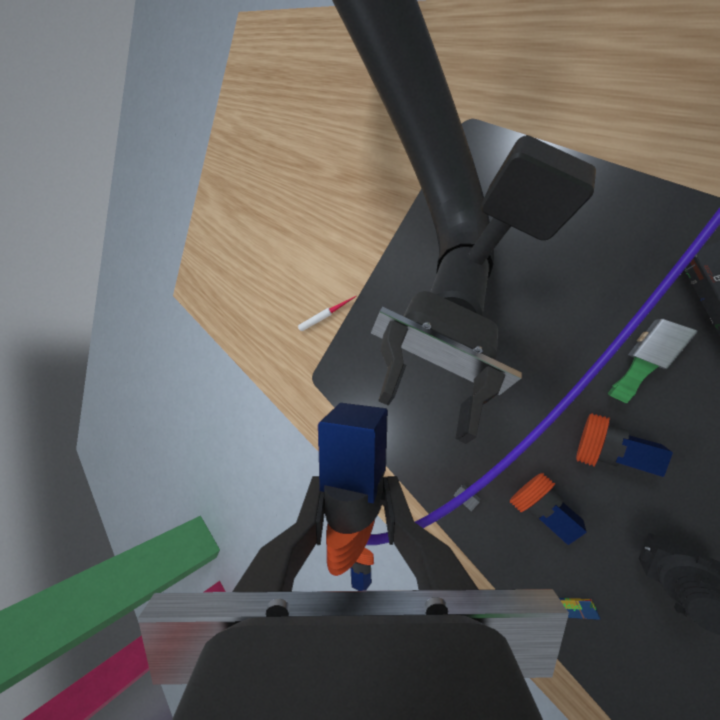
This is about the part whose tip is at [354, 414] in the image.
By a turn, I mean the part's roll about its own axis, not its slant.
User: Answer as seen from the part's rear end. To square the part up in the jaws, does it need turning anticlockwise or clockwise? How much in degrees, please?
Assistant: clockwise, 19 degrees

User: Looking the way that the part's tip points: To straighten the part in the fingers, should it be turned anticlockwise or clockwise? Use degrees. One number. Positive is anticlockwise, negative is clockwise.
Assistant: -19

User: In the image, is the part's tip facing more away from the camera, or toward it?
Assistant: toward

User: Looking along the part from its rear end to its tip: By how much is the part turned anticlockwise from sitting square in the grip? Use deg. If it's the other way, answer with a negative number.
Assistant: 19
